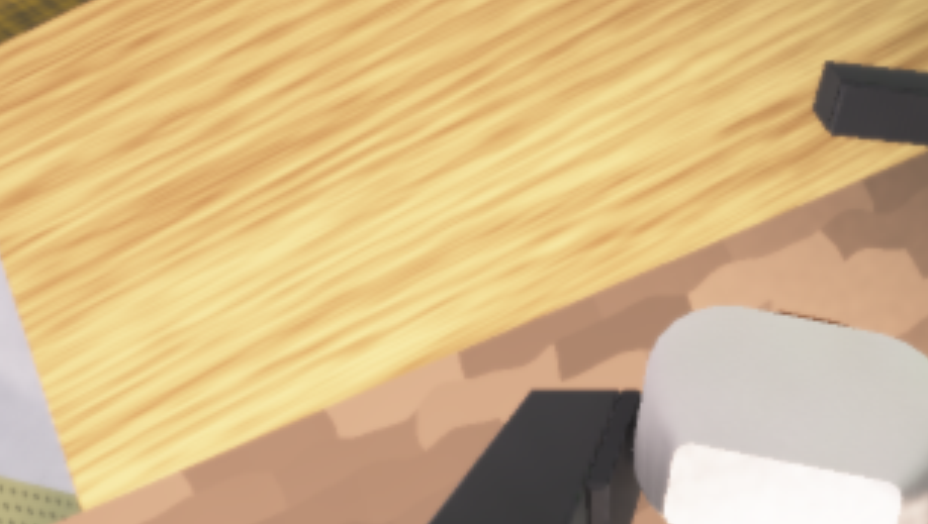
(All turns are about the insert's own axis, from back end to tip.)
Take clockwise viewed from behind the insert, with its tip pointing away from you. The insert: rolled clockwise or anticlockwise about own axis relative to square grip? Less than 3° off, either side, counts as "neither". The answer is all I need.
clockwise

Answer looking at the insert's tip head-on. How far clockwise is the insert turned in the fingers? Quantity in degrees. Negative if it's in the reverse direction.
-11
